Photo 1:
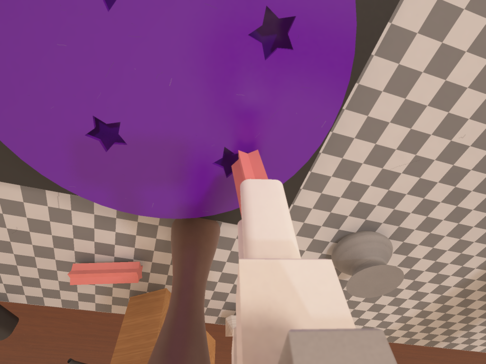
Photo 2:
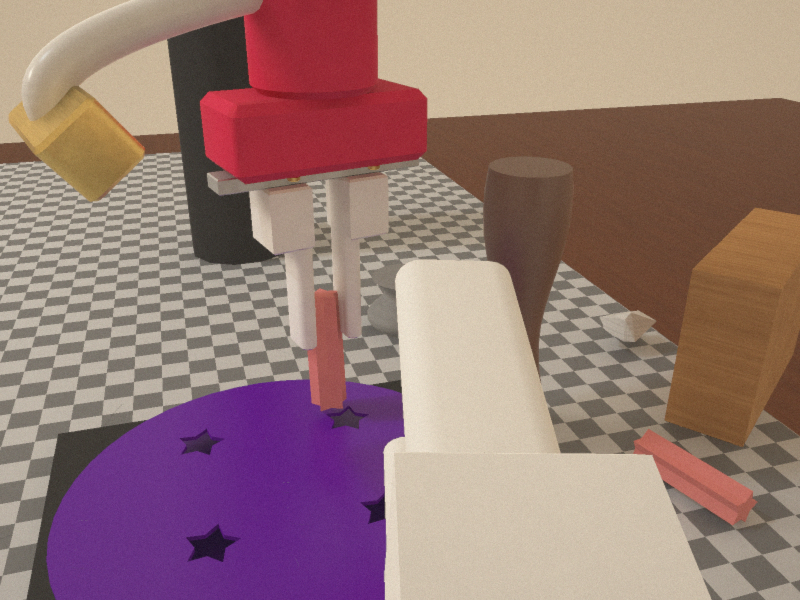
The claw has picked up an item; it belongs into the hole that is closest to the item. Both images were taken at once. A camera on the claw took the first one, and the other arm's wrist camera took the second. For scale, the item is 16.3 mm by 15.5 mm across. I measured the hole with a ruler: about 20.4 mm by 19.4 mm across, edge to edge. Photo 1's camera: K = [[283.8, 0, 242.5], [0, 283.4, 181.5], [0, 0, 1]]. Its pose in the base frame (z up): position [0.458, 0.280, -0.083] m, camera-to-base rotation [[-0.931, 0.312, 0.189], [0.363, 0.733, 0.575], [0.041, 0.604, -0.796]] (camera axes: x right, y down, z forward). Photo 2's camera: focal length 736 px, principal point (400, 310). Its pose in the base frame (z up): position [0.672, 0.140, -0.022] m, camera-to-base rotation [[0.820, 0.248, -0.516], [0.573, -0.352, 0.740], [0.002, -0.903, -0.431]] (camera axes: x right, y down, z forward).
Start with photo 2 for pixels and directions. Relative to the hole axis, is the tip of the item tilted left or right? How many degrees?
Right, 1.5°
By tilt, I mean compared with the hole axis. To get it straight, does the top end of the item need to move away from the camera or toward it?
Toward
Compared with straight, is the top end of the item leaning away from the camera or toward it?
Away
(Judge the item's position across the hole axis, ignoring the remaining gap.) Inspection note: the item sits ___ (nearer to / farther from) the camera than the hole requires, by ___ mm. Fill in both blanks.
Farther from, 5.1 mm
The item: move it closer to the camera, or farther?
Closer
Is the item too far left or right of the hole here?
left
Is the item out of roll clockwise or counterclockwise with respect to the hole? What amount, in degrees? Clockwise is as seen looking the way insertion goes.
Counterclockwise, 13.3°
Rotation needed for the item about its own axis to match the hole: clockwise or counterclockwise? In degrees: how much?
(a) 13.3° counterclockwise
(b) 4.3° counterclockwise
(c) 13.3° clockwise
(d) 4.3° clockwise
c
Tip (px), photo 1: (247, 161)
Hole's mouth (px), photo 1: (231, 162)
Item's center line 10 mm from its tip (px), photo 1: (250, 172)
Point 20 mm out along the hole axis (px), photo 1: (232, 185)
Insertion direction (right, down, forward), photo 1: [-0.04, -0.60, 0.80]
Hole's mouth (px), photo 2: (346, 418)
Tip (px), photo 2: (329, 403)
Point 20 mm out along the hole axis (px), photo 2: (345, 380)
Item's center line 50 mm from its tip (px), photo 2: (322, 300)
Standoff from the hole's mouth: 5.2 mm
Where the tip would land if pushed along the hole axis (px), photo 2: (330, 412)
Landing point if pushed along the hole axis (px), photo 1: (246, 155)
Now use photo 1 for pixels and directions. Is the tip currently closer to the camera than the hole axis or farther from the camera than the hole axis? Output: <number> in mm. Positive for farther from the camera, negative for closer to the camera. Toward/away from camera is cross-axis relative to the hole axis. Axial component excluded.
-3.8
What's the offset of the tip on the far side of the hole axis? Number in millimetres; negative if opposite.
-3.8
